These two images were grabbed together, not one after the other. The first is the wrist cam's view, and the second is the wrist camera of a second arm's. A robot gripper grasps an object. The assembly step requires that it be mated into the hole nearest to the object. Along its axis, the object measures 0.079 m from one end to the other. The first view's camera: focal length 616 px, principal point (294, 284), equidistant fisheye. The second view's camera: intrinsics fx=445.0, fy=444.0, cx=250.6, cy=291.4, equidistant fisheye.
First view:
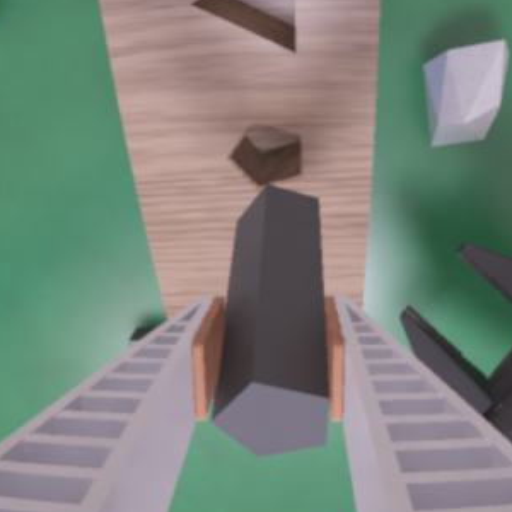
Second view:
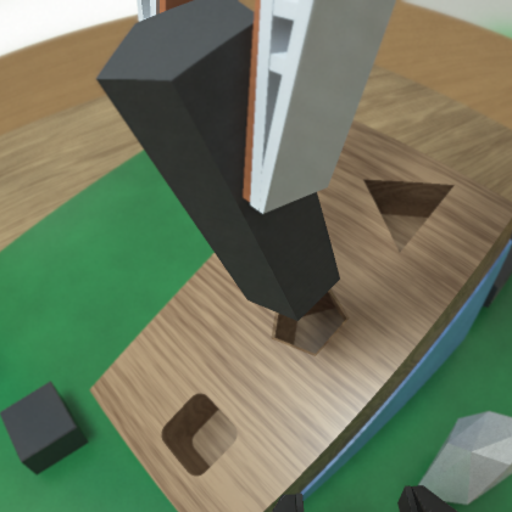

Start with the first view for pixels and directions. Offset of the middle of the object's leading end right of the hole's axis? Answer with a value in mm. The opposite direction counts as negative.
5

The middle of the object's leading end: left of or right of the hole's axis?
right

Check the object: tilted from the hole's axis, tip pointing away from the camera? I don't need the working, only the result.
yes

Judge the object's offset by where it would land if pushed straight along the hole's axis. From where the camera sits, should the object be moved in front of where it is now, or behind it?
behind

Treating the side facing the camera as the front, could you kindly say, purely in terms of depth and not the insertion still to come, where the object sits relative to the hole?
In front of it
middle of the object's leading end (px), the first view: (281, 220)
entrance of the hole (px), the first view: (268, 157)
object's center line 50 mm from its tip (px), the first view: (278, 330)
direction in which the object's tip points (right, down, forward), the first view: [0.00, -0.64, 0.77]
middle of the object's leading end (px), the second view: (291, 276)
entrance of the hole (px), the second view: (307, 316)
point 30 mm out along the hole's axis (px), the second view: (284, 282)
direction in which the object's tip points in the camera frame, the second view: [0.29, 0.45, 0.84]
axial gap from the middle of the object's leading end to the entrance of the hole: 40 mm
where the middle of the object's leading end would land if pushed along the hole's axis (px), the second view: (320, 322)
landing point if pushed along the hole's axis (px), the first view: (283, 154)

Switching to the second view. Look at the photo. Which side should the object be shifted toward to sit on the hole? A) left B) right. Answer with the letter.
A
